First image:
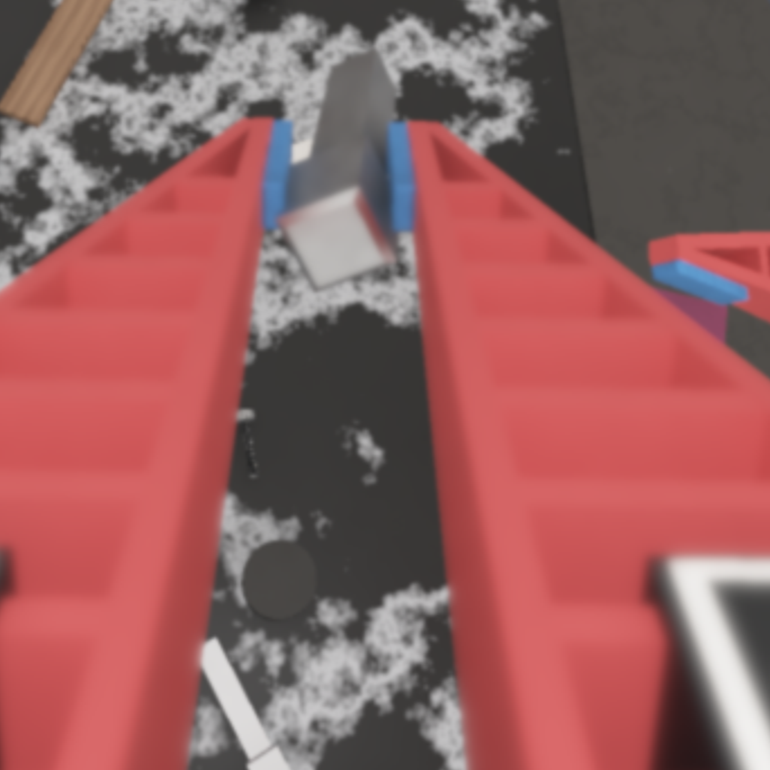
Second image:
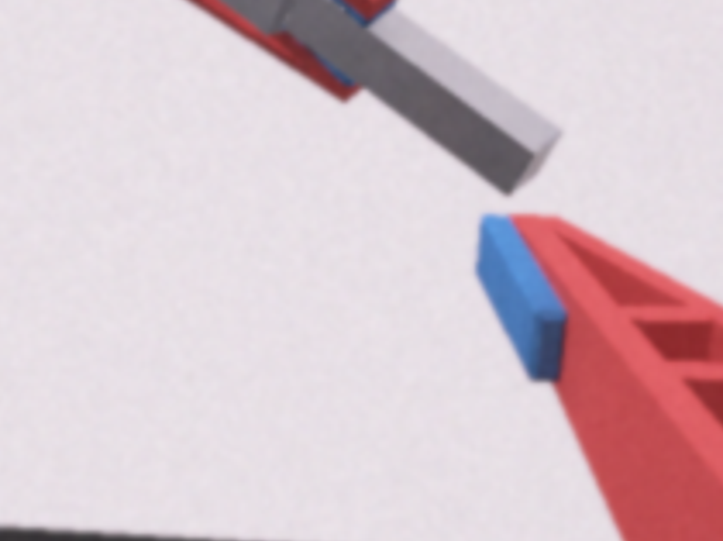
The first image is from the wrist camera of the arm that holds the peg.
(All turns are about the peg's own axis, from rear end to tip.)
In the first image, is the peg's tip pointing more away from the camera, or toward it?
away
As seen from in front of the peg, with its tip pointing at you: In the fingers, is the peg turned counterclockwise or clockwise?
clockwise
